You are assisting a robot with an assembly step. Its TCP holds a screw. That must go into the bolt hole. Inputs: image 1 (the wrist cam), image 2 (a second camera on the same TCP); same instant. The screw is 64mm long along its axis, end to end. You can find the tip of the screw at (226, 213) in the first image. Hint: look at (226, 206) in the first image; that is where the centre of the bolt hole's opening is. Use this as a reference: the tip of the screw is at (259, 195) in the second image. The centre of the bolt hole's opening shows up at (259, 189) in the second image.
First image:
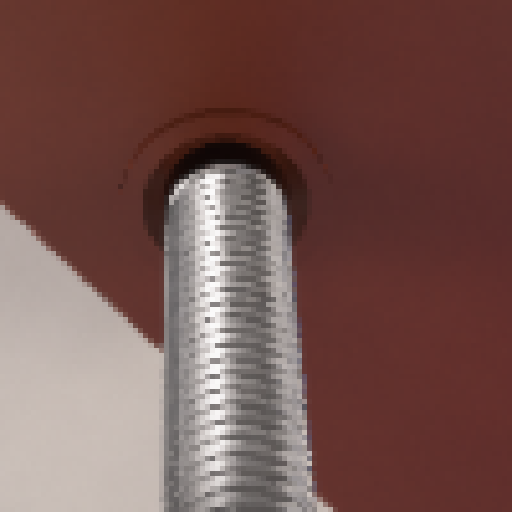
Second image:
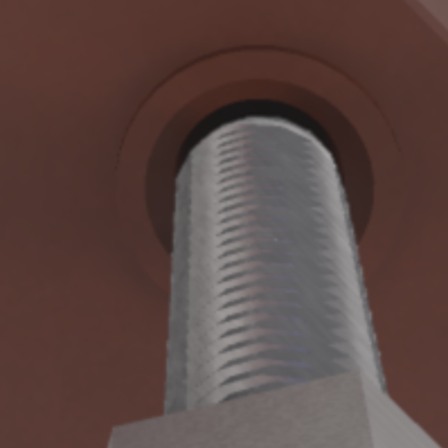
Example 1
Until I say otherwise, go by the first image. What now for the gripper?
It's lined up and straight, so guide it straight in.
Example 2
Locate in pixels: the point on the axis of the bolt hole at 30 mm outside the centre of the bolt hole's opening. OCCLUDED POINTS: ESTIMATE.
(234, 400)
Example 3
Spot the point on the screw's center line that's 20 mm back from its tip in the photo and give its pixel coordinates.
(231, 337)
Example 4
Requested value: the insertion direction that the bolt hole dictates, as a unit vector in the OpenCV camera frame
[0.00, -0.52, 0.85]
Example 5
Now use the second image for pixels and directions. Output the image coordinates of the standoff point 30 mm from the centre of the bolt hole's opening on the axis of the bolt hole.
(272, 362)
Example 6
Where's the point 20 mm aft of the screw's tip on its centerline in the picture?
(267, 302)
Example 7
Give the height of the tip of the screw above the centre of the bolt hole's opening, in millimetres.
1.3
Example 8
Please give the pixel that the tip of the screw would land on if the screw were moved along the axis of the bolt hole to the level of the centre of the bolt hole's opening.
(259, 189)
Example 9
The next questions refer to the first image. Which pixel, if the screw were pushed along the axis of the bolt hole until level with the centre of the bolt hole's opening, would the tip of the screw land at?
(226, 206)
